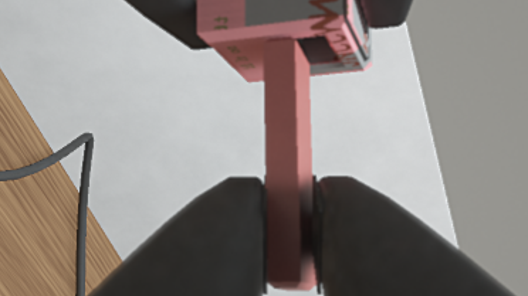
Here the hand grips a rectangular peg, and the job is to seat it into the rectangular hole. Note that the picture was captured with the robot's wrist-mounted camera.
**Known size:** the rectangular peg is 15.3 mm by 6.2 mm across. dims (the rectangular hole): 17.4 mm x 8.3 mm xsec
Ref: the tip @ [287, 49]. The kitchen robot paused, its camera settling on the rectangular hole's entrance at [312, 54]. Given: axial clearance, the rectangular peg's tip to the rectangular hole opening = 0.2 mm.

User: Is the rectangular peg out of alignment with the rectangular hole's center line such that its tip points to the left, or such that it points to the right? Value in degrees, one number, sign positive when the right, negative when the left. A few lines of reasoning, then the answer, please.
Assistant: Tip at [287, 49]
30 mm back along its center line: [290, 198]
If it were straight, that would be at [288, 198]
The difference has a component of 1.6 px to the right
At about 5.24 px/mm, that's 1.6 / 5.24 = 0.3 mm
Its tail end leans asin(0.3 / 30) = 1° that way, so its tip points to the left
=> -1
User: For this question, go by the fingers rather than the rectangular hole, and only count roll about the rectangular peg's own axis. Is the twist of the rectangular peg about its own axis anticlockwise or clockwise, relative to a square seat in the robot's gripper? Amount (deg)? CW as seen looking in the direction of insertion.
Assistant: Anticlockwise, 13°
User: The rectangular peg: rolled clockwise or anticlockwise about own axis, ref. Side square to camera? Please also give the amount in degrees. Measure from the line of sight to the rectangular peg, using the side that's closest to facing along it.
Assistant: Anticlockwise, 11°
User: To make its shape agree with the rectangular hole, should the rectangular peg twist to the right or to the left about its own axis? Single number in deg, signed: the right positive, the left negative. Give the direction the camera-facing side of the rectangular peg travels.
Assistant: -3
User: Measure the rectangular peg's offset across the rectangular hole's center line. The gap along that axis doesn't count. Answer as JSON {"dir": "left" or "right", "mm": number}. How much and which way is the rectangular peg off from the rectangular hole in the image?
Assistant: {"dir": "left", "mm": 5.0}
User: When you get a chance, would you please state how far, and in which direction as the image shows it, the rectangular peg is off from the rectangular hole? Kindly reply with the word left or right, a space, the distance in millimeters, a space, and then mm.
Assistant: left 5.0 mm
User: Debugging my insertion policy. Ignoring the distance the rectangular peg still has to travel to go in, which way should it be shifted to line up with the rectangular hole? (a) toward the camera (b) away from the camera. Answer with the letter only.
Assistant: b
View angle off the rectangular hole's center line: 70°
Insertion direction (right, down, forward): [-0.01, -0.98, 0.18]
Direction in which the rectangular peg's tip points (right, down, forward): [-0.02, -0.98, 0.18]
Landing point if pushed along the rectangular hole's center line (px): [287, 48]
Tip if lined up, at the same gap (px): [312, 55]
